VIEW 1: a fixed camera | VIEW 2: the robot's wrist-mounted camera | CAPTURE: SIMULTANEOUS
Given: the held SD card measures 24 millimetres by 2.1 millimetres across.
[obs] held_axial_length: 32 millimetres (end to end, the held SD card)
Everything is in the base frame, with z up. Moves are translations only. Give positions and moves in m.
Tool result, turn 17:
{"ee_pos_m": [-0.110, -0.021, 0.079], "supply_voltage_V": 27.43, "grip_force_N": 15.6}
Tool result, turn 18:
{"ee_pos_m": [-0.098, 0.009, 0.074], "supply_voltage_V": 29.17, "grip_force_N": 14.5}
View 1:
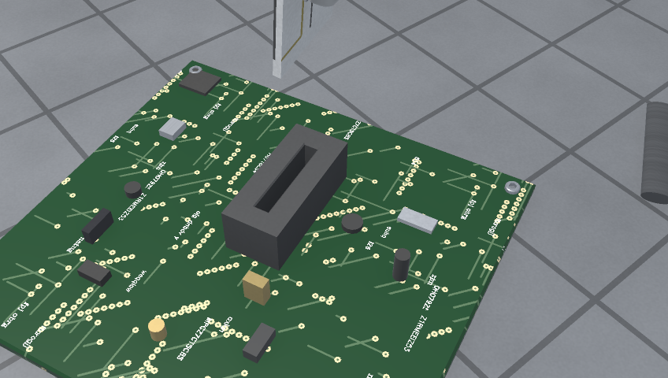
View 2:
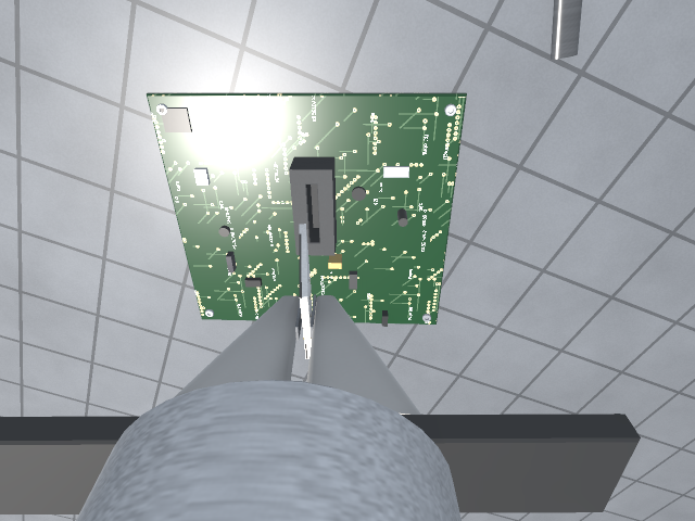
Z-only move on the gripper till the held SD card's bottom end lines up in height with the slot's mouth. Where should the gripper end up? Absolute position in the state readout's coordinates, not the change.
[-0.098, 0.009, 0.035]
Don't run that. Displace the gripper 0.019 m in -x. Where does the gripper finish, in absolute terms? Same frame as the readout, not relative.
[-0.117, 0.009, 0.074]
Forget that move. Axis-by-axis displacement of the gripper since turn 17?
[0.012, 0.030, -0.005]
